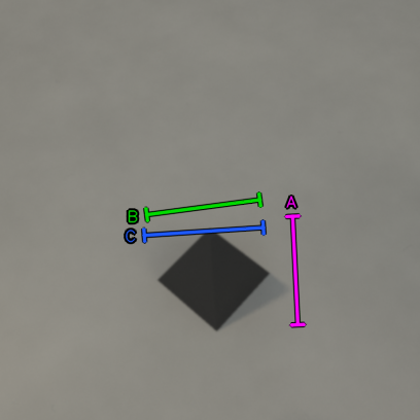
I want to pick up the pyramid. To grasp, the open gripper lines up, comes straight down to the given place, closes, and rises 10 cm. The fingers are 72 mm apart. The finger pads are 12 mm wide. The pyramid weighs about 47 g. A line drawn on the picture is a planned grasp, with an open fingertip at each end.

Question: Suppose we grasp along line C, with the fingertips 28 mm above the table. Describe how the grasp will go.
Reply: It slips out of the fingers as they lift.
